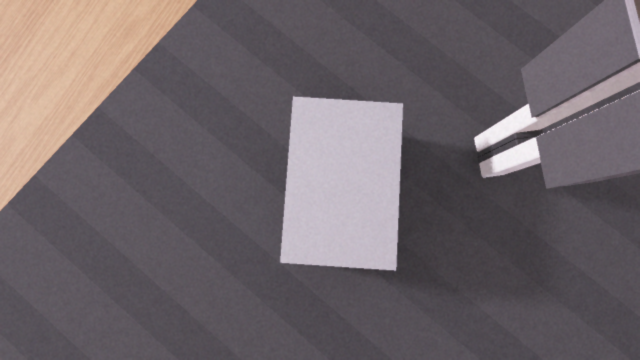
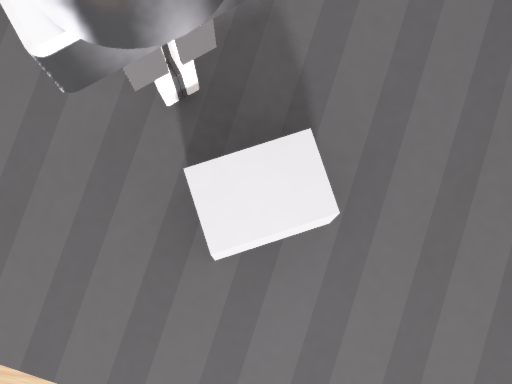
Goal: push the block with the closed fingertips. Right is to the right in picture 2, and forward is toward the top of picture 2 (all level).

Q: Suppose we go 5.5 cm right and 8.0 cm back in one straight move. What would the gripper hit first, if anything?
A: The block
